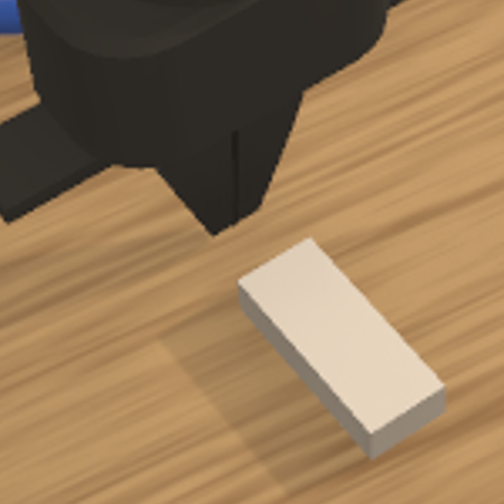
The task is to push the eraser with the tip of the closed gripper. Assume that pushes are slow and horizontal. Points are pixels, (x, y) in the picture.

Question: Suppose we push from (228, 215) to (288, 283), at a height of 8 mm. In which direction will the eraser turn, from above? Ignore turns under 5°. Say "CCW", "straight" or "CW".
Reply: straight
